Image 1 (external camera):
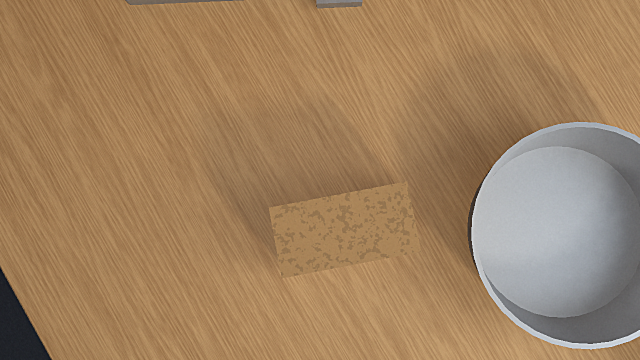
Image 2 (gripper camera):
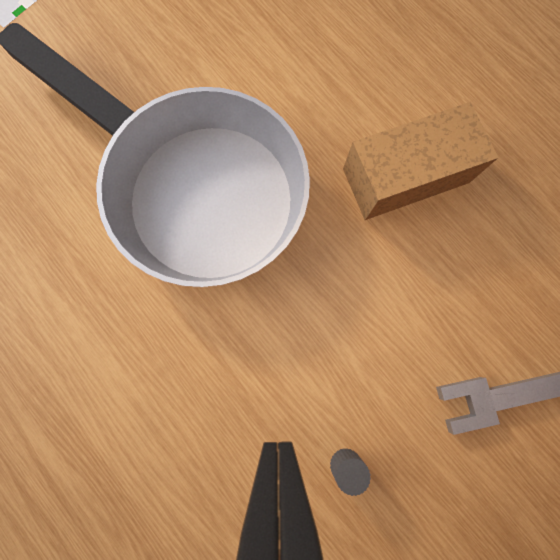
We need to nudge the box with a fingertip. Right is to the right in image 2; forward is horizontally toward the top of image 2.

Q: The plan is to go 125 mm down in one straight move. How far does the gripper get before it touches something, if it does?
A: All the way
